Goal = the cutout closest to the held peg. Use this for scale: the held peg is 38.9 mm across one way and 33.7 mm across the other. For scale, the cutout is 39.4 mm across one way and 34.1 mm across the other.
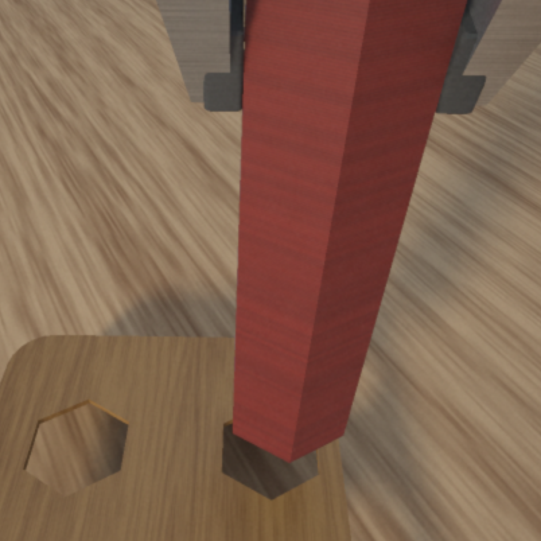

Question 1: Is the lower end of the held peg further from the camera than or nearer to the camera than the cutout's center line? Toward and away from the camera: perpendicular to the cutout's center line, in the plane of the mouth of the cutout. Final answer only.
nearer
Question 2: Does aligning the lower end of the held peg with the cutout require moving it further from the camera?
yes
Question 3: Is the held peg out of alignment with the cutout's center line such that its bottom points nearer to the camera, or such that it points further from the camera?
nearer
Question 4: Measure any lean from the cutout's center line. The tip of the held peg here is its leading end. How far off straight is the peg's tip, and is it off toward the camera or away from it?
2°, toward the camera
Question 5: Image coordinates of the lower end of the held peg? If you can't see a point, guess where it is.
(286, 410)
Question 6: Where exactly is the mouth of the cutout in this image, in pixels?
(269, 447)
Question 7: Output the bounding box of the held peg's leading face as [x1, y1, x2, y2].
[236, 369, 337, 457]
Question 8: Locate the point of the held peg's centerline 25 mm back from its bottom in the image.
(293, 358)
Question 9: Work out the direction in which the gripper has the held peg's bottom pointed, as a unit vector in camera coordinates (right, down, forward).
[-0.02, 0.72, 0.70]
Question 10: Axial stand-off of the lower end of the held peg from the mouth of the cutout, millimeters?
28.3 mm
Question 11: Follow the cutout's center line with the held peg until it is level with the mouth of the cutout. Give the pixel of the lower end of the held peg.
(280, 455)
